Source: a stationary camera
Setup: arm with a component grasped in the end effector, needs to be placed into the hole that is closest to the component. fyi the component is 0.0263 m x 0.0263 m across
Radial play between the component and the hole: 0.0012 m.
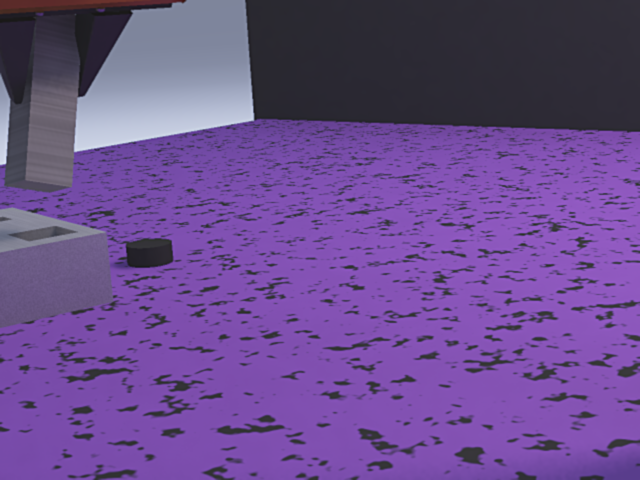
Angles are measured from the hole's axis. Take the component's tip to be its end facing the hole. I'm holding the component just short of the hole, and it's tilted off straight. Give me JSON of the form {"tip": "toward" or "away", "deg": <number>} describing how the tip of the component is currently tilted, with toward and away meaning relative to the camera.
{"tip": "toward", "deg": 18}
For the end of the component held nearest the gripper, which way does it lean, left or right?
right
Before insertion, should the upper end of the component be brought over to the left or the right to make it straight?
left
